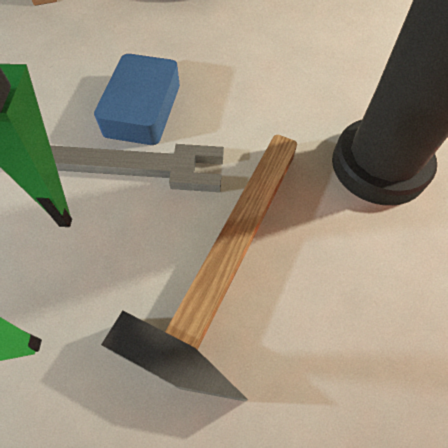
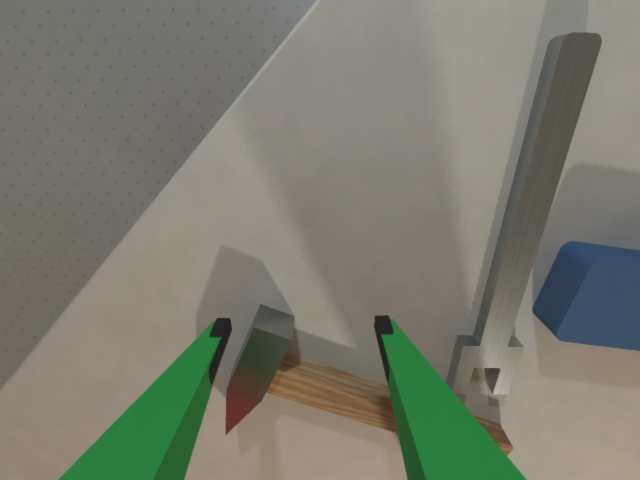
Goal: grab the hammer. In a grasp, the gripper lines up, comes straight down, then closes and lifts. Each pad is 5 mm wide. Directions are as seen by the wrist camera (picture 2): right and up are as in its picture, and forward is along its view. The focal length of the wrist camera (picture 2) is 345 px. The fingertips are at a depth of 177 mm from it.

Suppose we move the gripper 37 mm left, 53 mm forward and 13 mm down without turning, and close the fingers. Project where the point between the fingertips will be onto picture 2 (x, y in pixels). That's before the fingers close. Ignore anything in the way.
(250, 323)

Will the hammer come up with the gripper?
No
